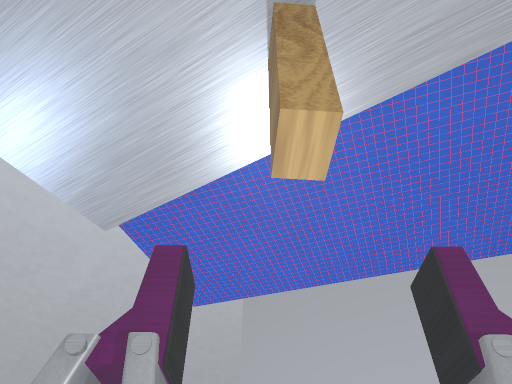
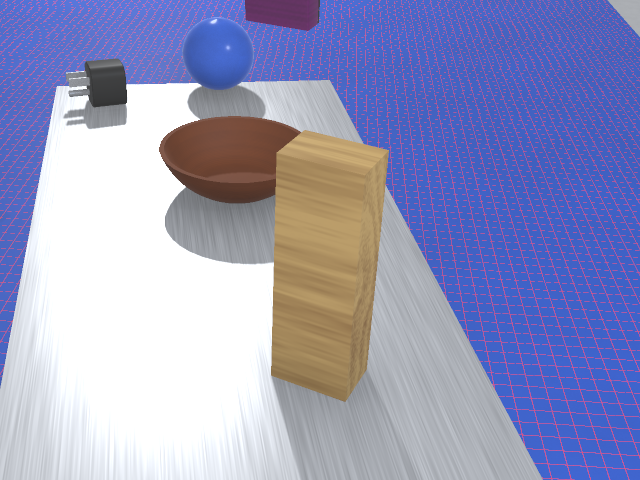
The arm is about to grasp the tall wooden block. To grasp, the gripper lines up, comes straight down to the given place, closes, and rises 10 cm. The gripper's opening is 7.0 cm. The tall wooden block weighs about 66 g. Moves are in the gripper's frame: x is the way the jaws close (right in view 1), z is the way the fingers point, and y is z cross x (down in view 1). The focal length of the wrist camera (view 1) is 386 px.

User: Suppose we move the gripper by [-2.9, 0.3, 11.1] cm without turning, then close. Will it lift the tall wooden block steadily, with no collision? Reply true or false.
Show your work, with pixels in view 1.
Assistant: Open fingertips: [162, 87] and [298, 87]
Their height above the table: 6.8 cm
Way in: a finger hits the tall wooden block at [309, 122].
Answer: false

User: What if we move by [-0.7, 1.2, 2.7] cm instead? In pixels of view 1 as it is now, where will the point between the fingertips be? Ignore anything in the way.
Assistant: [278, 225]

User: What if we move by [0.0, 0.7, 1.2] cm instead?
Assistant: [300, 250]
